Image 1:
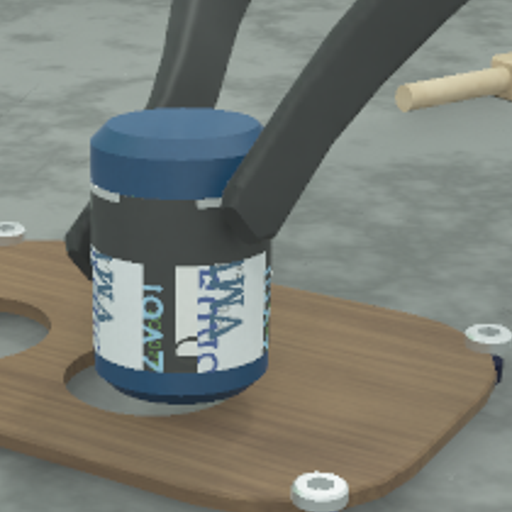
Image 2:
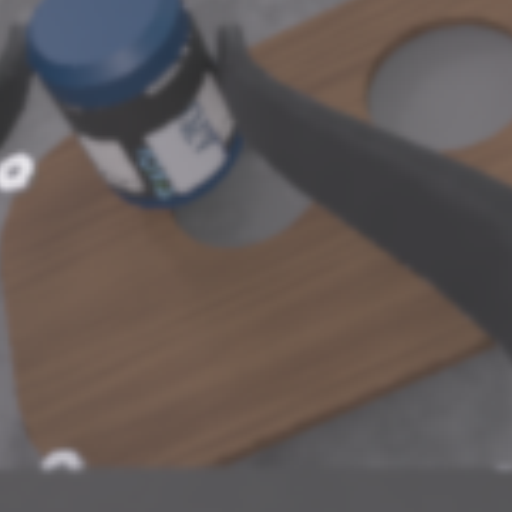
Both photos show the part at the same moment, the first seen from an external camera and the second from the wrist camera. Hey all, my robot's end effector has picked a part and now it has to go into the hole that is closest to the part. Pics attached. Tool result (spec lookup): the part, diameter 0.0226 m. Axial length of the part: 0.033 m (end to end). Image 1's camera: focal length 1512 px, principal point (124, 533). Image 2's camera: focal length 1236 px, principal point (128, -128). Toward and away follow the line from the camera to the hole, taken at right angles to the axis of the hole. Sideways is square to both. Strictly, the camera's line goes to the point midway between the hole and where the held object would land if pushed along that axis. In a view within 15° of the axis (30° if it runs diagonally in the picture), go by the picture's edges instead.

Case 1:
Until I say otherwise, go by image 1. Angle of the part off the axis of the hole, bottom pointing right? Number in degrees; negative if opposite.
0
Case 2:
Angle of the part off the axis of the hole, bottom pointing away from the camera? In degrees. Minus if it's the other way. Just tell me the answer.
-4
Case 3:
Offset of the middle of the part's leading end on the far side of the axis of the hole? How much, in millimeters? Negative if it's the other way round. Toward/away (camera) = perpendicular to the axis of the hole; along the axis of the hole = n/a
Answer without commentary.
-9.4
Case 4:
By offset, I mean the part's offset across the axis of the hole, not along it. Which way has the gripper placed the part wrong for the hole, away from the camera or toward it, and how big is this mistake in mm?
Toward the camera, 9.4 mm.
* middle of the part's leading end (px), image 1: (180, 378)
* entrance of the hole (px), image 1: (153, 375)
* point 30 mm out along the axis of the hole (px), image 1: (152, 160)
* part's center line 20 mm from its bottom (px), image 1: (181, 227)
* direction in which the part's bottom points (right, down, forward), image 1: [0.01, 0.89, 0.45]
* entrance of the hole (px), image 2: (244, 173)
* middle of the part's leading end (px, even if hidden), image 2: (176, 151)
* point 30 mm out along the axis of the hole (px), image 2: (166, 40)
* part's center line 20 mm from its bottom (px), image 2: (129, 69)
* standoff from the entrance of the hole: 3.9 mm
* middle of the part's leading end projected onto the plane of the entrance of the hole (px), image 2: (186, 166)
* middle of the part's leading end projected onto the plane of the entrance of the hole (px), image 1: (180, 405)
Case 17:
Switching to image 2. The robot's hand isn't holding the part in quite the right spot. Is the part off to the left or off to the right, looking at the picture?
It's off to the left.
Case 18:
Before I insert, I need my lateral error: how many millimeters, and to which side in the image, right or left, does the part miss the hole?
6.9 mm, left
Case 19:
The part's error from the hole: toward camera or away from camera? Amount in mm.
Away from camera, 7.3 mm.
